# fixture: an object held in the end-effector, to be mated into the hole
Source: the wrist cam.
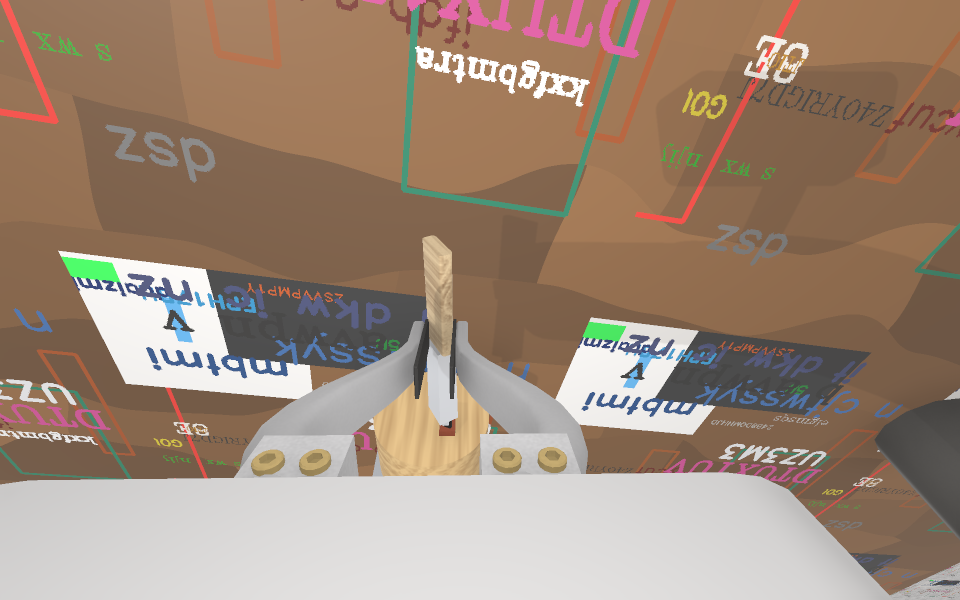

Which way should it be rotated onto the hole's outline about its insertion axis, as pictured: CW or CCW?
CW
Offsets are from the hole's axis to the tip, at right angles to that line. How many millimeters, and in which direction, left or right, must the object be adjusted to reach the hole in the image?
1.9 mm, right
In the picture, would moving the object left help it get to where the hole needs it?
No
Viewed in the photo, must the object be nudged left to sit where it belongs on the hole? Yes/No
No
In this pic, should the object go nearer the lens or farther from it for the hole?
Farther
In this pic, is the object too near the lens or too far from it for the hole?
Too near
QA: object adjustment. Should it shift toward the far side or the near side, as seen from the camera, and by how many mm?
Far side, 3.9 mm
